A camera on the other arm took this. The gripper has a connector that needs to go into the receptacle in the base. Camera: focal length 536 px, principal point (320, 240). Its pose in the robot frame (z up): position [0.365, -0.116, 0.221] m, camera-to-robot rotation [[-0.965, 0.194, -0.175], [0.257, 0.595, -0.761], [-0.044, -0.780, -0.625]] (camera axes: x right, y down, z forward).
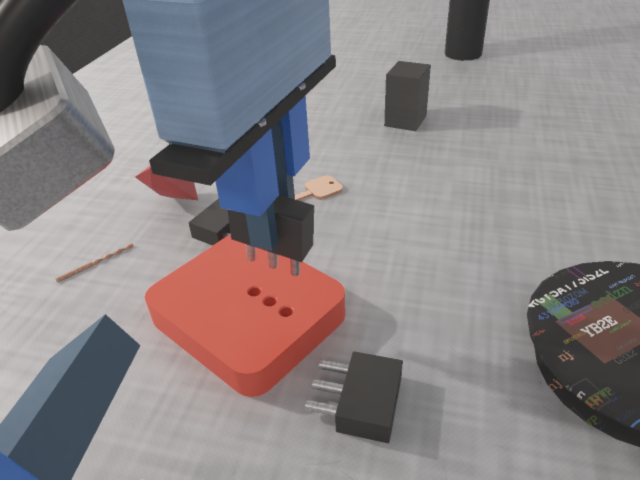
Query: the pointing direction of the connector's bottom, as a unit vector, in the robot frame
[0.05, -0.09, -1.00]
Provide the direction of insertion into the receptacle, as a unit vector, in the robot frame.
[0.00, 0.00, -1.00]
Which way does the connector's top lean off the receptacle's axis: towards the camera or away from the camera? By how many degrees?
Towards, 5 deg
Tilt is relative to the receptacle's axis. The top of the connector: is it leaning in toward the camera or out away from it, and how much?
In toward the camera, 5 degrees
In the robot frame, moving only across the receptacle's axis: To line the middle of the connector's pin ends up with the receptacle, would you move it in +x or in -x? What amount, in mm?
+x, 3.7 mm
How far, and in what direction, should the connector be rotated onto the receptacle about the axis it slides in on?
18 degrees clockwise
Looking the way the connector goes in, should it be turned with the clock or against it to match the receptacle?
With it
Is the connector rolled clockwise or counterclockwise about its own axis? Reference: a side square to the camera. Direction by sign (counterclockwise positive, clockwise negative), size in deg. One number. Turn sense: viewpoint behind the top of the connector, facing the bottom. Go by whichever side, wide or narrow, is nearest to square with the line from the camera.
-29
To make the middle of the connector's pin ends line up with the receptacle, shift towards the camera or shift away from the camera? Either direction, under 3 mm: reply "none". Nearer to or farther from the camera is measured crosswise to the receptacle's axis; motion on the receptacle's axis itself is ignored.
Away
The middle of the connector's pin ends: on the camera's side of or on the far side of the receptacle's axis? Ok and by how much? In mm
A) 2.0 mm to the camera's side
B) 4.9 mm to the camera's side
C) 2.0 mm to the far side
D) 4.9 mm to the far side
B
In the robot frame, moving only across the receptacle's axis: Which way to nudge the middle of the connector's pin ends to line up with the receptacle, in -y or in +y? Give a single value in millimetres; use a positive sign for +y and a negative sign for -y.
-5.3
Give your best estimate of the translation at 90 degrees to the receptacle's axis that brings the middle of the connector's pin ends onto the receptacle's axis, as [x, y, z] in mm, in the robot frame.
[3.7, -5.3, 0.0]
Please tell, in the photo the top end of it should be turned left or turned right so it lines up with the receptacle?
left
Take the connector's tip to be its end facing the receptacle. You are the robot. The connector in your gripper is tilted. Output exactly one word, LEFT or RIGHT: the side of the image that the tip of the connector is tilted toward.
LEFT
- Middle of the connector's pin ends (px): (273, 265)
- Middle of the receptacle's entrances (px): (269, 300)
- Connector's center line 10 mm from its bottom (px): (272, 250)
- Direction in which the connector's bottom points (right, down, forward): [-0.03, 0.73, 0.68]
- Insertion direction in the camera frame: [0.04, 0.78, 0.62]
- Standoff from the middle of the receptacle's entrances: 28.6 mm
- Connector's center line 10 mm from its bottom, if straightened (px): (271, 249)
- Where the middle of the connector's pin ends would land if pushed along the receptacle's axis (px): (278, 306)
